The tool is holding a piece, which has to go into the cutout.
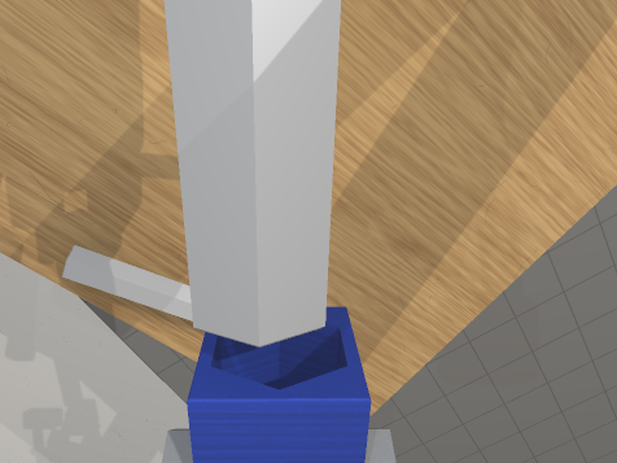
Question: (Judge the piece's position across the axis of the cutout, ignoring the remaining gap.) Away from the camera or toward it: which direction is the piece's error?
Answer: Toward the camera.
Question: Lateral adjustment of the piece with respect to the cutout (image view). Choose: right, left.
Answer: Right
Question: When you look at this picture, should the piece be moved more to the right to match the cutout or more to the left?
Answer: right
